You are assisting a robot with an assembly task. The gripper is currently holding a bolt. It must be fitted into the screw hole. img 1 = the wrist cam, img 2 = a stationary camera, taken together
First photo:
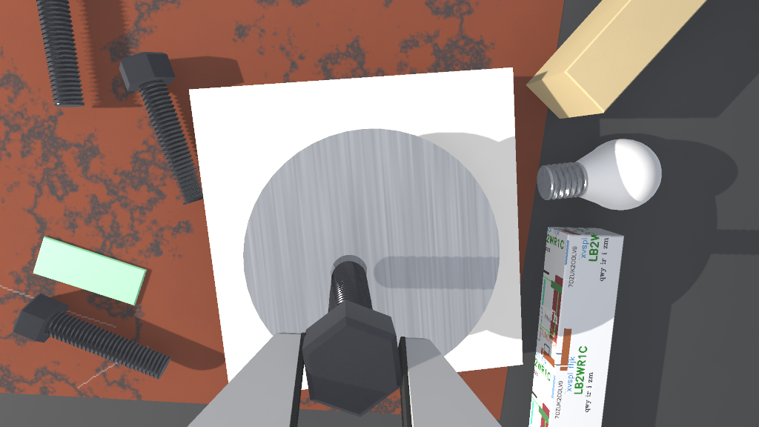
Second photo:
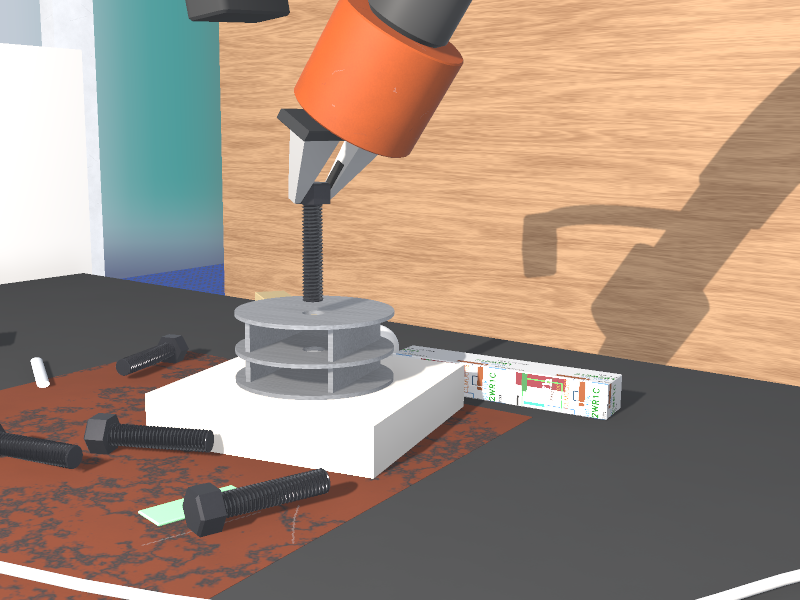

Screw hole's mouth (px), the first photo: [349, 272]
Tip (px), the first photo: [348, 277]
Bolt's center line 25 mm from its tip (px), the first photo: [350, 302]
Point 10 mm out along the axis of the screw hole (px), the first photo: [349, 280]
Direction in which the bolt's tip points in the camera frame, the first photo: [-0.08, -0.14, 0.99]
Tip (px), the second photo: [312, 300]
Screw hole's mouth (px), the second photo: [313, 312]
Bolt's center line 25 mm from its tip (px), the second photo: [312, 256]
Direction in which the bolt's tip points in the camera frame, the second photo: [-0.01, 0.98, 0.18]
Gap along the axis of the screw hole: 7.0 mm
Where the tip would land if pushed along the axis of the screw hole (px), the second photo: [312, 312]
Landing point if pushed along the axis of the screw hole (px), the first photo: [348, 271]
